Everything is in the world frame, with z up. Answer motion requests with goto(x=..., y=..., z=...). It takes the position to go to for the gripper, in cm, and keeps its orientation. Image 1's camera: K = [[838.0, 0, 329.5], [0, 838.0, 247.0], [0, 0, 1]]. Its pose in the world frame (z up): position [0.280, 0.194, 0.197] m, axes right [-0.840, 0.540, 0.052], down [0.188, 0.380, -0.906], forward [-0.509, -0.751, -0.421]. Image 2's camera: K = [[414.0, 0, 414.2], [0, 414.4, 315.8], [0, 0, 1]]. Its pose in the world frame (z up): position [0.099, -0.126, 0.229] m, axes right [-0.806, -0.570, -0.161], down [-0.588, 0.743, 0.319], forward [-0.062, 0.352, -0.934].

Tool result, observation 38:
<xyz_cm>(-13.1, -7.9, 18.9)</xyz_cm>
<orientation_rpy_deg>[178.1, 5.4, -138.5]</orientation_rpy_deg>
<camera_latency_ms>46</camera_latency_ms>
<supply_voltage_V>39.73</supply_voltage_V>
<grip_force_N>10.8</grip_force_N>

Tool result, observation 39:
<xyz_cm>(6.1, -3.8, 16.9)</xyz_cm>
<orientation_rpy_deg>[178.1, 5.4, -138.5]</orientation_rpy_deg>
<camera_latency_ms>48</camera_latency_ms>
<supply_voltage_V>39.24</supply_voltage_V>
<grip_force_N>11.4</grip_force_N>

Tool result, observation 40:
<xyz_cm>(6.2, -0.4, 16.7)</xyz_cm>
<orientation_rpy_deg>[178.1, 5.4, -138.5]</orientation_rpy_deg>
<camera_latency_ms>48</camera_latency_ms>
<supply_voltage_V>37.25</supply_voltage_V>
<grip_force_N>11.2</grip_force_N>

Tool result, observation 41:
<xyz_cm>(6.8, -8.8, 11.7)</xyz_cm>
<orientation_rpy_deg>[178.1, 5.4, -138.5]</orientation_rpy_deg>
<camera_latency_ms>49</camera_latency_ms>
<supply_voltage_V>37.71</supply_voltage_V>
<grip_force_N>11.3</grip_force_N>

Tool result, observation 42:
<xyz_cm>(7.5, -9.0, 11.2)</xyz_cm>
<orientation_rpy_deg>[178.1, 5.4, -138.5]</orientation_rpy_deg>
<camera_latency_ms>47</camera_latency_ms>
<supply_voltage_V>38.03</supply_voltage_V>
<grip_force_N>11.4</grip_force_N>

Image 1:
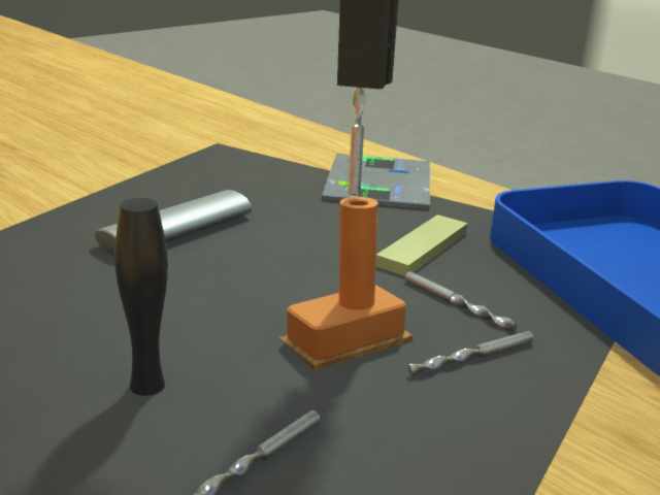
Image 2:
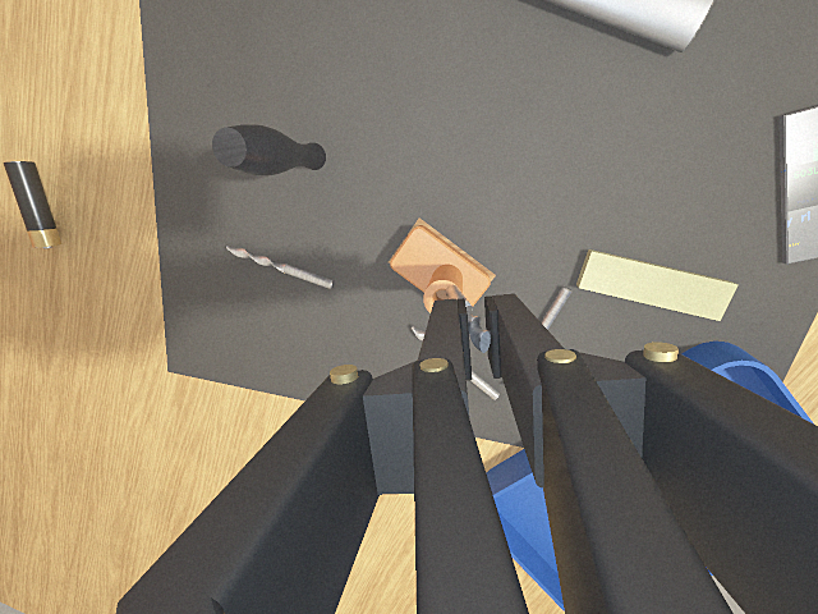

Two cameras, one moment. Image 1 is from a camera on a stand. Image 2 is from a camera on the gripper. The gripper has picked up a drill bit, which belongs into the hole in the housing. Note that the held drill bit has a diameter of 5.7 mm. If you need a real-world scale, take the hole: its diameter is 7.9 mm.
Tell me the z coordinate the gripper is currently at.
11.2
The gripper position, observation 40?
(6.2, -0.4, 16.7)
